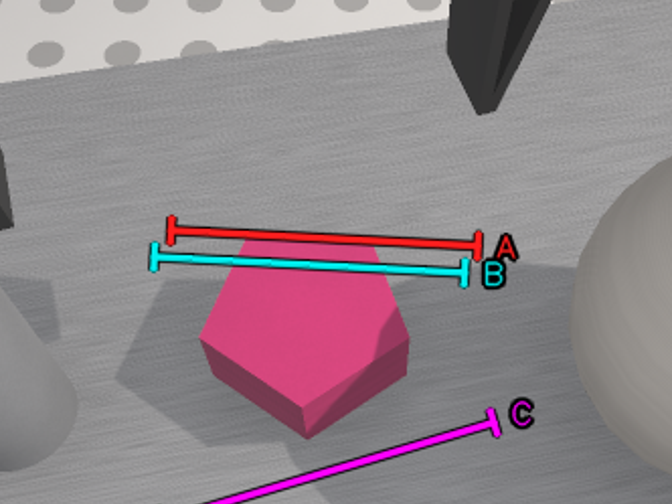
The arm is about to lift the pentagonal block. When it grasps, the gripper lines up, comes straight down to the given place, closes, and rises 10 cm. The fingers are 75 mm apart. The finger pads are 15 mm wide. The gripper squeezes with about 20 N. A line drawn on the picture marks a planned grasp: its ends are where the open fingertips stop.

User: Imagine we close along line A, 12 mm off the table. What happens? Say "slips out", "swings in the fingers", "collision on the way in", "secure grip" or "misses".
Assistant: secure grip
